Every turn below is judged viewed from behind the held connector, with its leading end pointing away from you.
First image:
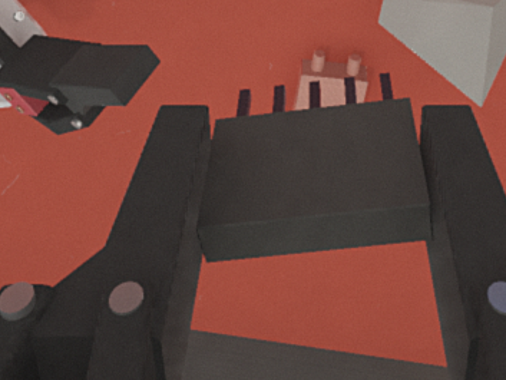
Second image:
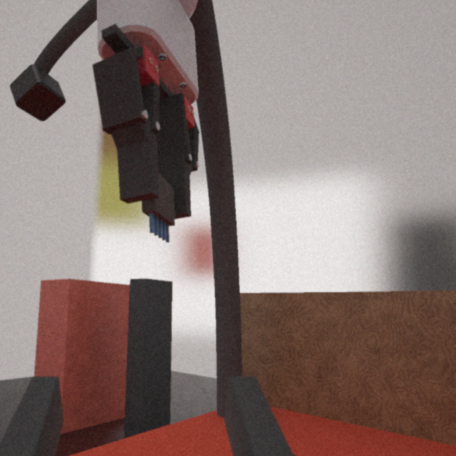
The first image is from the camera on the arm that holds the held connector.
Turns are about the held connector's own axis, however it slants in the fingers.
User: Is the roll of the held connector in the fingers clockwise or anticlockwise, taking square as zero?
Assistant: Anticlockwise
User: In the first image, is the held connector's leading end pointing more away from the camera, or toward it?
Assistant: Away
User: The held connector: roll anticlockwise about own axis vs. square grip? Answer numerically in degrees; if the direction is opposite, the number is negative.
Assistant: +8.1
